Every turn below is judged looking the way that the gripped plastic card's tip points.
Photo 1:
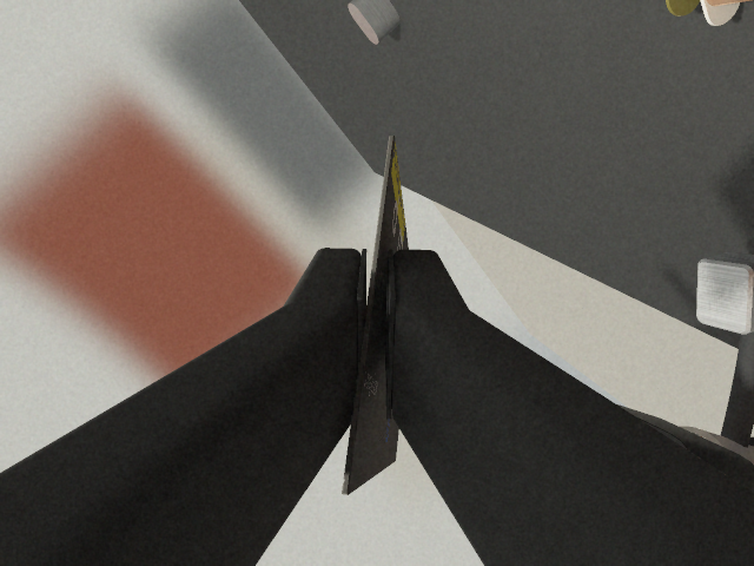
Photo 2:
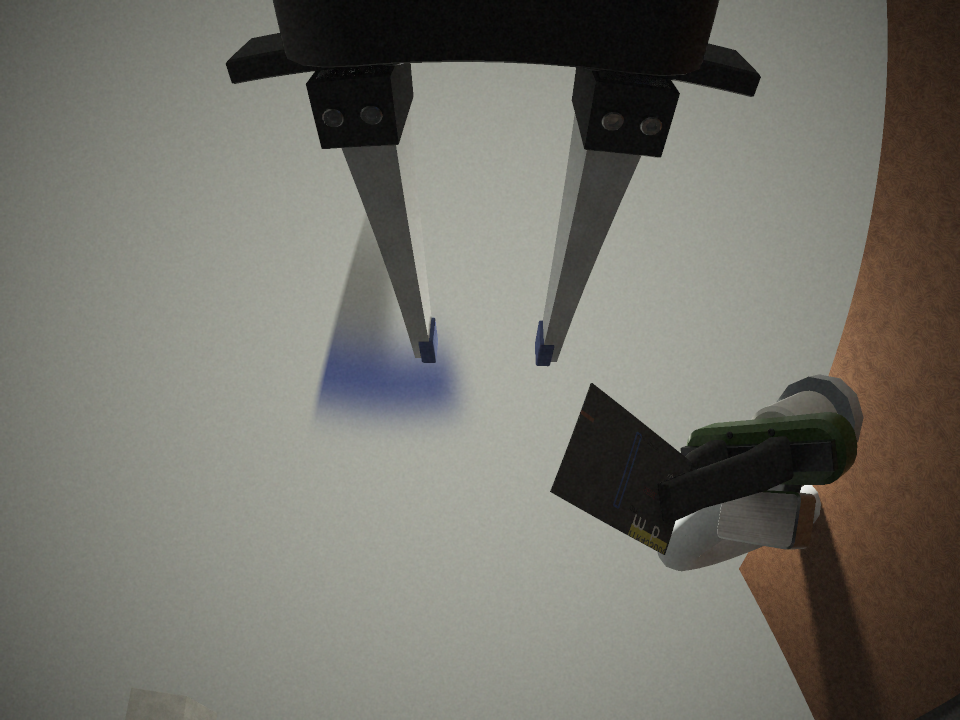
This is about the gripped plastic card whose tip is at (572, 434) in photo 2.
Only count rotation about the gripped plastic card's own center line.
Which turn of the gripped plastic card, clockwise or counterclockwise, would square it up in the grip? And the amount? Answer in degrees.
counterclockwise, 6 degrees
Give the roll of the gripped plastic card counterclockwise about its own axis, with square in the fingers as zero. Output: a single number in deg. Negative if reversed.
-6
